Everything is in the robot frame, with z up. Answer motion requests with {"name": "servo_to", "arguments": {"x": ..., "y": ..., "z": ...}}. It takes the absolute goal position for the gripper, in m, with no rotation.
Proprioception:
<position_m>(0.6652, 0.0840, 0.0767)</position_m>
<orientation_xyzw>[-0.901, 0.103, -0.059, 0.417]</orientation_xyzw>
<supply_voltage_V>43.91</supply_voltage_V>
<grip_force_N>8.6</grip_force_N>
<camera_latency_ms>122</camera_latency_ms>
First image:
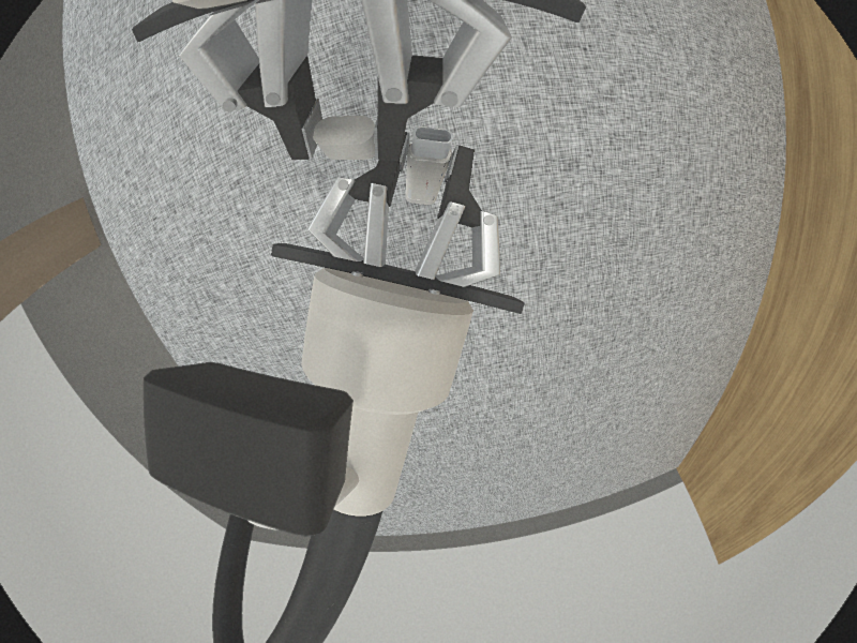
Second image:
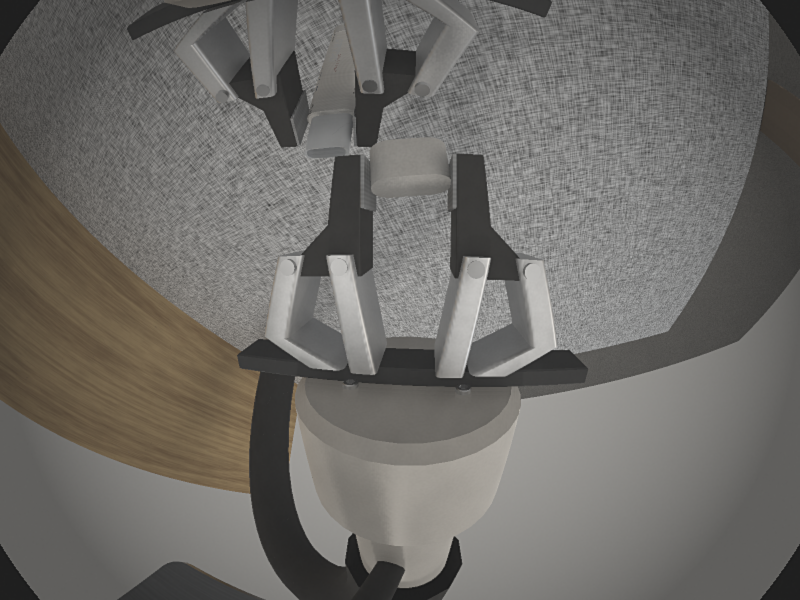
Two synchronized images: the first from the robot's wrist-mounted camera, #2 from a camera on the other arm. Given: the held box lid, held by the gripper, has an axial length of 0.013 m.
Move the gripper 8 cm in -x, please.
{"name": "servo_to", "arguments": {"x": 0.5852, "y": 0.0840, "z": 0.0767}}
